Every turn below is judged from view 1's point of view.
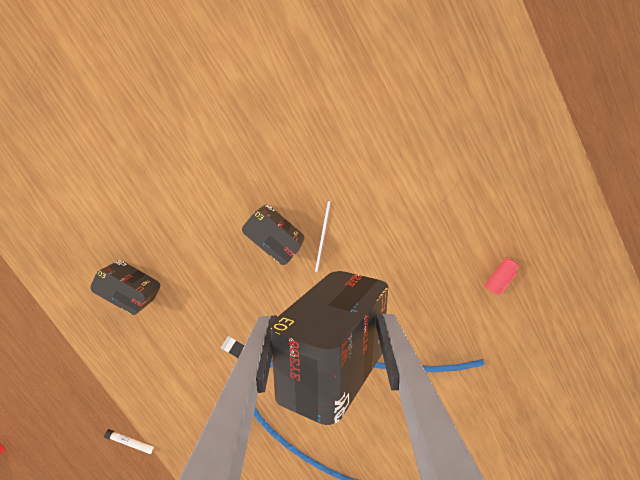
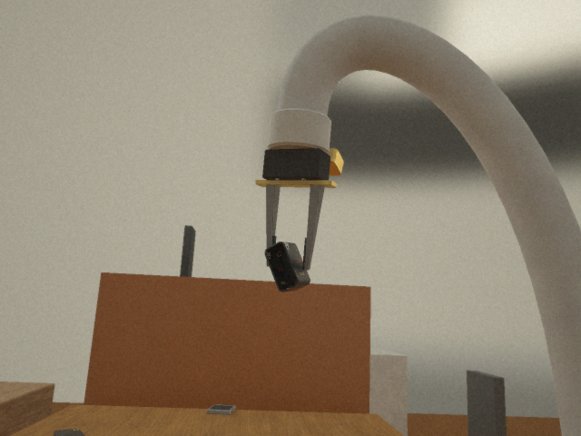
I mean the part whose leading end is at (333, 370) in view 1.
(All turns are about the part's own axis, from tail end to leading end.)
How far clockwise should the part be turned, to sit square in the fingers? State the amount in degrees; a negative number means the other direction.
-29
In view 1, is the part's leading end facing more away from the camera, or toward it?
Away
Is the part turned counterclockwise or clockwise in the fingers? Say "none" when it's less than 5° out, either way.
Clockwise
